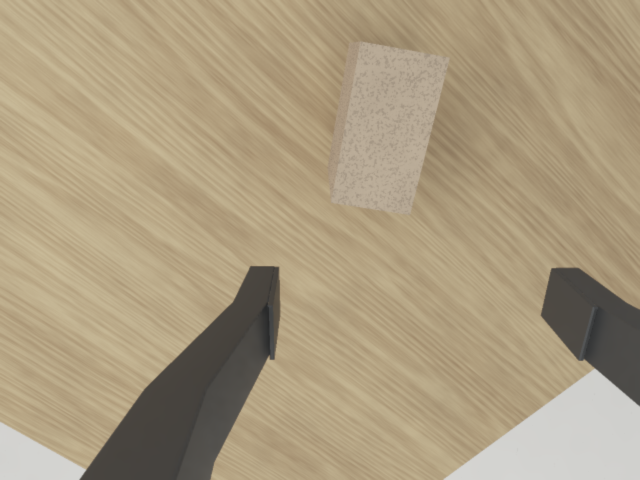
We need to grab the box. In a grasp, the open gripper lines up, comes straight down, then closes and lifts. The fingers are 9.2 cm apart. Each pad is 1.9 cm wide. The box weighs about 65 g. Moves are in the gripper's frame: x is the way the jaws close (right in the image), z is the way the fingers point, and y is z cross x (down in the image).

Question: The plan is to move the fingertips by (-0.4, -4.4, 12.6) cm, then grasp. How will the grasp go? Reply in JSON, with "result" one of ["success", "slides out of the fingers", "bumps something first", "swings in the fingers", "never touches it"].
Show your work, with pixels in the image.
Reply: Open fingertips: (286, 112) and (450, 114)
Their height above the table: 4.4 cm
Way in: clear.
The fingers overlap it by 3.4 cm from their tips.
Width at the pads: 4.4 cm
Once gripped, the pads press on it about 5° from head-on.
Weight: about 65 g
Center of mass: (377, 122), 0.6 cm horizontally from the middle of where it's gripped
The pads can hold that.
Answer: {"result": "success"}

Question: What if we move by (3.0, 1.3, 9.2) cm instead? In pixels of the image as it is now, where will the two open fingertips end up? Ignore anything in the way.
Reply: (348, 230) and (518, 231)

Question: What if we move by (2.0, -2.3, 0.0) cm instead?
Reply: (341, 229) and (620, 231)

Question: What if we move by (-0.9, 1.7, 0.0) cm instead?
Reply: (256, 331) and (511, 332)

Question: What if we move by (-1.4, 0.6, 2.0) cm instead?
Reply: (247, 278) and (482, 279)

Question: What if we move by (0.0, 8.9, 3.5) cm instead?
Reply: (288, 417) and (477, 418)

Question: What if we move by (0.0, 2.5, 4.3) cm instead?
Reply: (287, 293) and (491, 294)

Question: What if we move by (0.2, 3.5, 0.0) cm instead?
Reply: (286, 373) and (530, 373)
